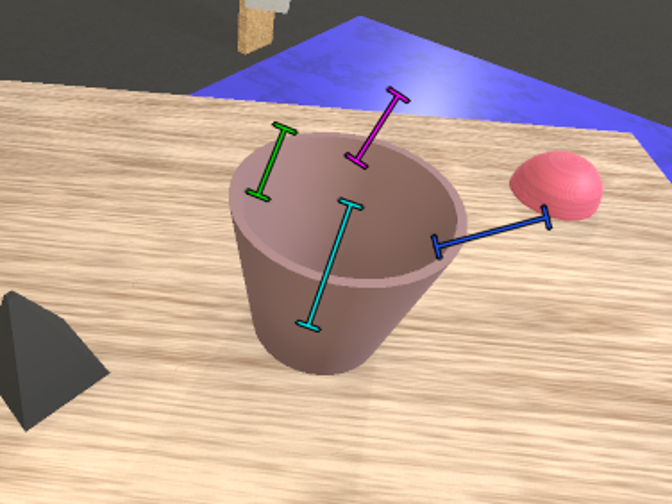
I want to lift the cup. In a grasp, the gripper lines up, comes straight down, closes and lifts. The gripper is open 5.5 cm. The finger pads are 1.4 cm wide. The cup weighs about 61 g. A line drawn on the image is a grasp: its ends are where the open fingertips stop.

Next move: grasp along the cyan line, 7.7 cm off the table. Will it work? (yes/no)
no
